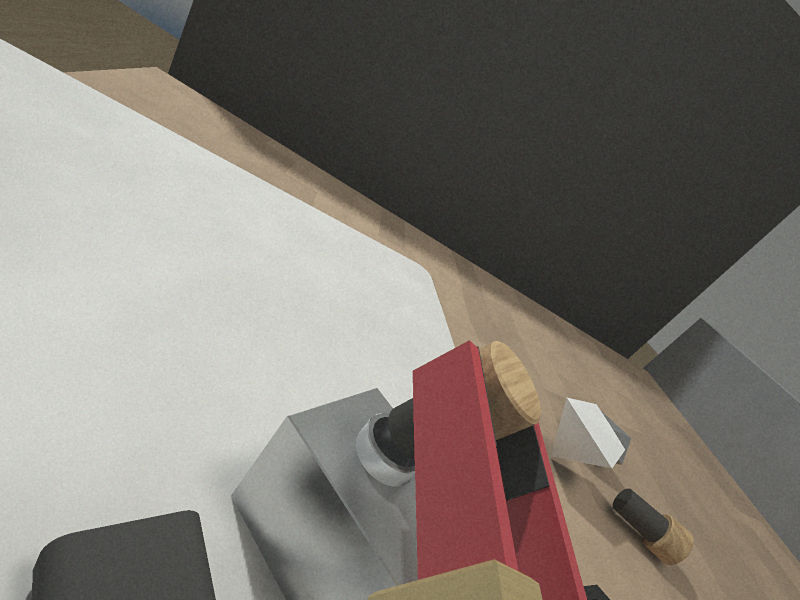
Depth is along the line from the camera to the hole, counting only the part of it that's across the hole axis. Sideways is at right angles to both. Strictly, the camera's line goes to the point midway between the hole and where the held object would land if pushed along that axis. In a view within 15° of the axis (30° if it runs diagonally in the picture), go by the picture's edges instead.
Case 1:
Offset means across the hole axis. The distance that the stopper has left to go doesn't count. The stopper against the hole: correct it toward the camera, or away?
toward the camera
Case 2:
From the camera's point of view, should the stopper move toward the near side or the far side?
Toward the near side.
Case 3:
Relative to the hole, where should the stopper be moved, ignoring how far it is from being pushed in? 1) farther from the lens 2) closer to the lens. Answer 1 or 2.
2
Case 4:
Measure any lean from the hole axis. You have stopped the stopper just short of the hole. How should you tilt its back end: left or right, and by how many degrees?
Left, 19°
